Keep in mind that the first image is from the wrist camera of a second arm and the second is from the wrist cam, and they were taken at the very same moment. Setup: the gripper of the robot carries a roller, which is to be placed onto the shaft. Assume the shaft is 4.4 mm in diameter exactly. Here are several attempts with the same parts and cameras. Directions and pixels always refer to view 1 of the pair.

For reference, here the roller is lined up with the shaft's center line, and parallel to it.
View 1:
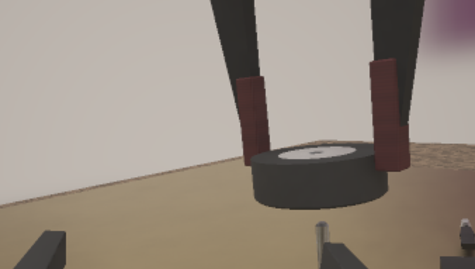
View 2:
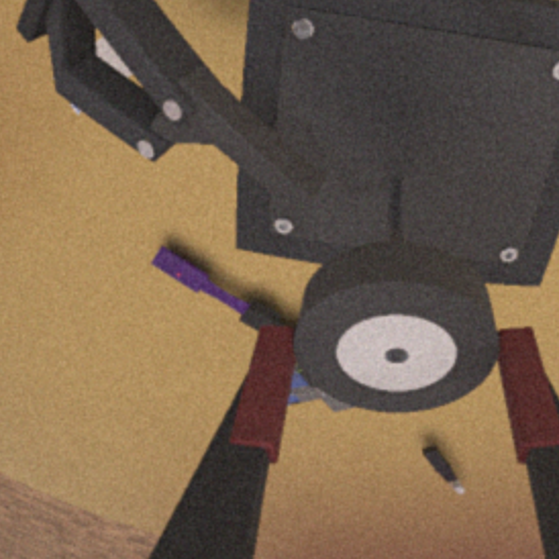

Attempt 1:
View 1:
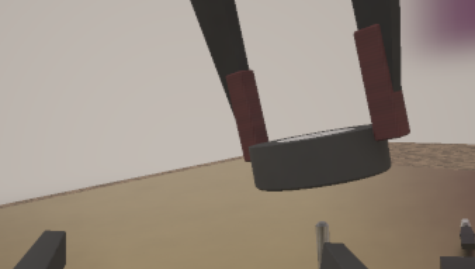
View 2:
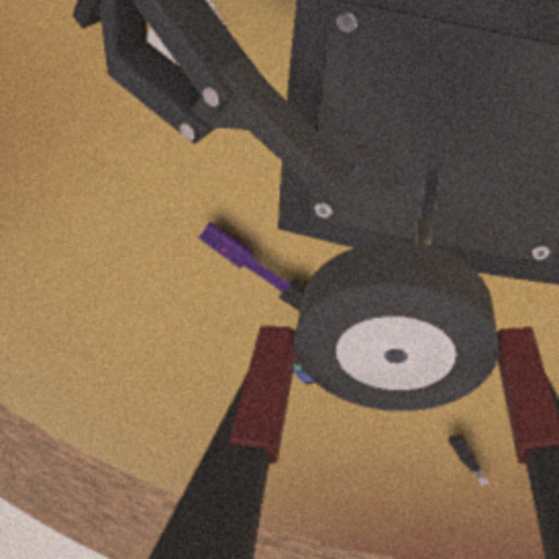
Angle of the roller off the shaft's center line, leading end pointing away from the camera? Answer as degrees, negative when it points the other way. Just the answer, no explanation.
-4

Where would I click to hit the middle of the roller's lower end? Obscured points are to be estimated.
[321, 177]

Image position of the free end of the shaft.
[321, 222]

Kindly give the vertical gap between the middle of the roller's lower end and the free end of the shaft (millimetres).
15.5 mm

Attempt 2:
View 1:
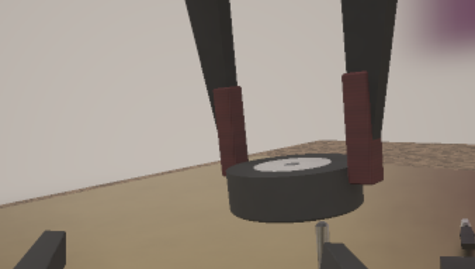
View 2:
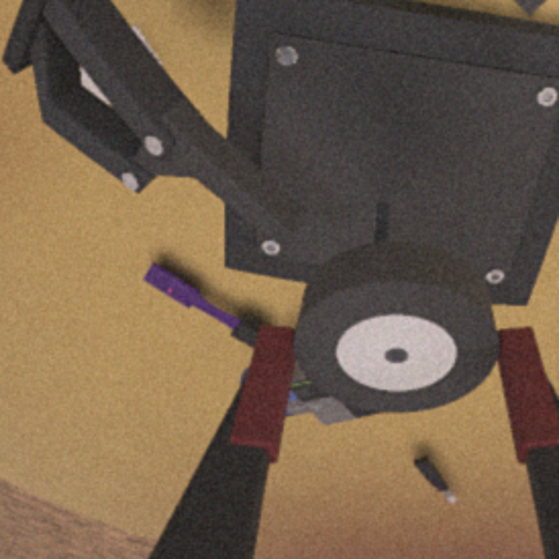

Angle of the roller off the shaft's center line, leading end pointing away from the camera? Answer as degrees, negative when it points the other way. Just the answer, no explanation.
0

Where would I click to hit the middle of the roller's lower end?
[295, 205]

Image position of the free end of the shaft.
[321, 222]

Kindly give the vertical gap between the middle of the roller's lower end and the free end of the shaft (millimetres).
7.0 mm

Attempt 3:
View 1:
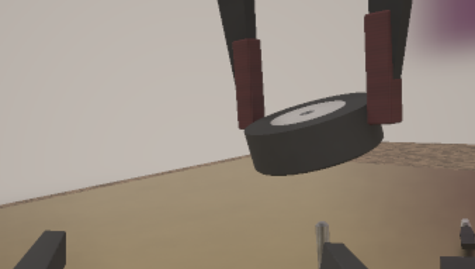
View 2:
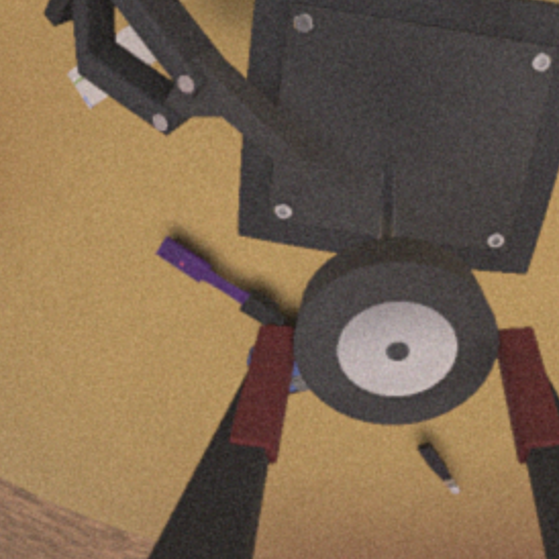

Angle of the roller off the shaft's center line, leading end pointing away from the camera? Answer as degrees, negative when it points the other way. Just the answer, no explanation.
7

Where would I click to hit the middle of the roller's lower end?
[317, 152]

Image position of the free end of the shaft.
[321, 222]

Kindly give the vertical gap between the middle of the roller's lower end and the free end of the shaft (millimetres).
22.7 mm
